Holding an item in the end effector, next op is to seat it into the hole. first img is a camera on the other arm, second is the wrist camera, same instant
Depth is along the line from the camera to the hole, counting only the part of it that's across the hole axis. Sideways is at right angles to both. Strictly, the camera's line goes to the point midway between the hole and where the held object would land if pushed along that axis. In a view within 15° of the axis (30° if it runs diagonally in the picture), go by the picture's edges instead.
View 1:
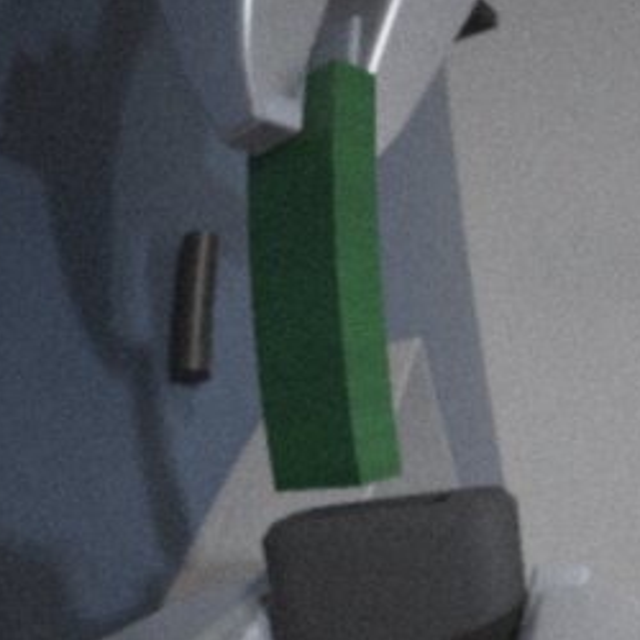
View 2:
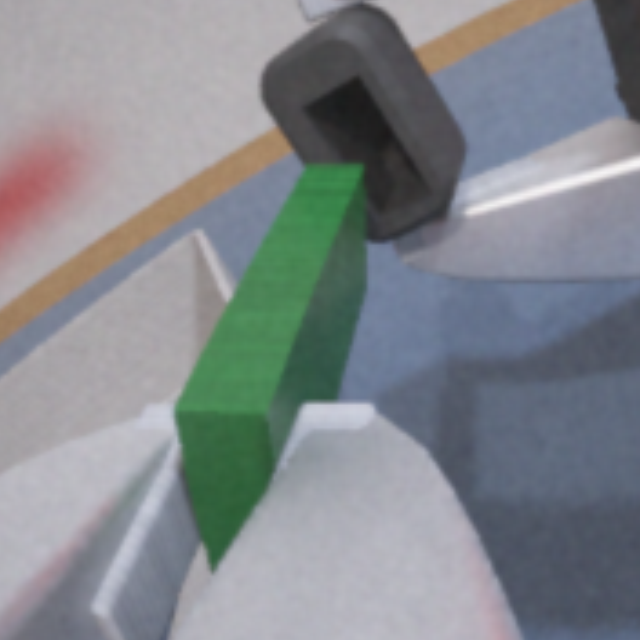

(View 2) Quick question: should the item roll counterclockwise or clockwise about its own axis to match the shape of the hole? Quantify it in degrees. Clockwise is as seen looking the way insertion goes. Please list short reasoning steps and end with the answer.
Across its tip, its midline runs from x=309, y=227 to x=365, y=228
Matched to the hole, that would run from x=314, y=241 to x=361, y=214
So it's rolled about 31° clockwise
Answer: counterclockwise, 31 degrees
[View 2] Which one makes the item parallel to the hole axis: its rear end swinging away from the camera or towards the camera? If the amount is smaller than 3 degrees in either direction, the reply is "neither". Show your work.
If it were straight, the item would be seen about 27° from end-on
It's seen about 25° from end-on
Its rear end leans 27 - 25 = 2° towards the camera, so its tip points away from the camera
Answer: neither
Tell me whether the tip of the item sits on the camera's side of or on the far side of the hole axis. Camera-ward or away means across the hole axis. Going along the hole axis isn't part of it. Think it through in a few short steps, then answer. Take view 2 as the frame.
View 2: tip at x=337, y=227, hole at x=367, y=151
View 1: tip at x=335, y=483, hole at x=370, y=506
Let g be the gap along the axis, d the offset away from view 2's camera, and s the offset to the right in view 2
s ≈ 1.8 mm
In view 2 it looks 12.8 mm out along the axis: 0.37 g + 0.93 d - 0.02 s = 12.8
In view 1 it looks 4.3 mm out along the axis: 0.99 g + 0.11 d - 0.03 s = 4.3
Solving: g = 3.0 mm, d = 12.6 mm
Answer: far side
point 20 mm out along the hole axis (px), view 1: x=355, y=360
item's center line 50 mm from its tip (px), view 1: x=308, y=171
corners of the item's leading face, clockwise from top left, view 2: x=306, y=165, x=363, y=165, x=367, y=286, x=313, y=286
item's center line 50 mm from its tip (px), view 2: x=266, y=411
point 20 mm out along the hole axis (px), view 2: x=339, y=199
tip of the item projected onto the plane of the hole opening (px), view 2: x=341, y=220
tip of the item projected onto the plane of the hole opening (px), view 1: x=338, y=502
